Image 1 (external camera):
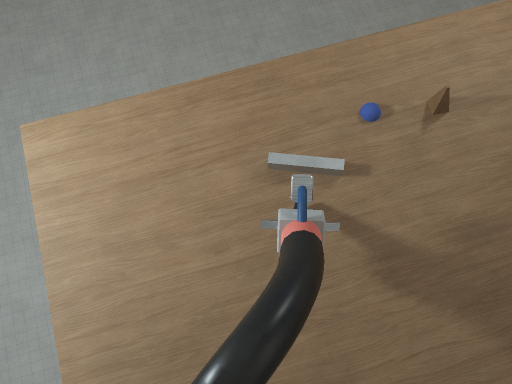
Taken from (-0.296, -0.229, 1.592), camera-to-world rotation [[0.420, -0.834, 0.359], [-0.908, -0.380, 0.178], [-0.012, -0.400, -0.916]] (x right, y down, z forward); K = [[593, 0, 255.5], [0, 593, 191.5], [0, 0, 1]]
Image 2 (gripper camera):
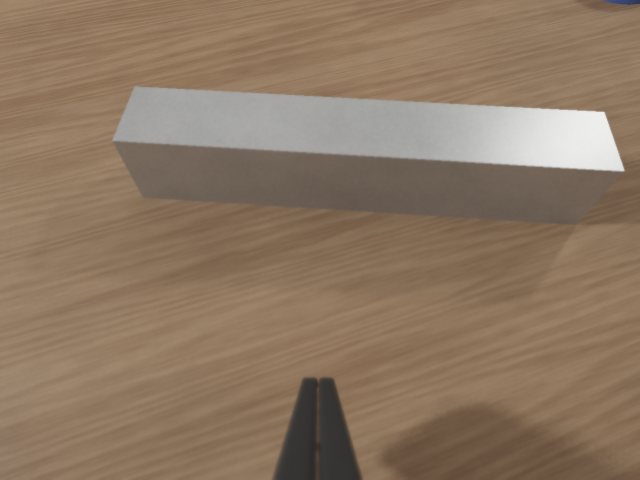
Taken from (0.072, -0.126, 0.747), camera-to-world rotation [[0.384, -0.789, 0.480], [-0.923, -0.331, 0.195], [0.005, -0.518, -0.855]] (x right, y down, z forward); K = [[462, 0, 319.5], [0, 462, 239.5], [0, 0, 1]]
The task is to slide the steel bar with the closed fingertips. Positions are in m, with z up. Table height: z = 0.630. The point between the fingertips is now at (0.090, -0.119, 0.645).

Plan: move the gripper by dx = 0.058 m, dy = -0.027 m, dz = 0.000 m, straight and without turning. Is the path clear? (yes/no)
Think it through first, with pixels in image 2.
Path of the gripper's tip: (318, 412) to (500, 239)
Height above the table: 0.015 m to 0.015 m
Nothing is in the way.
Answer: yes
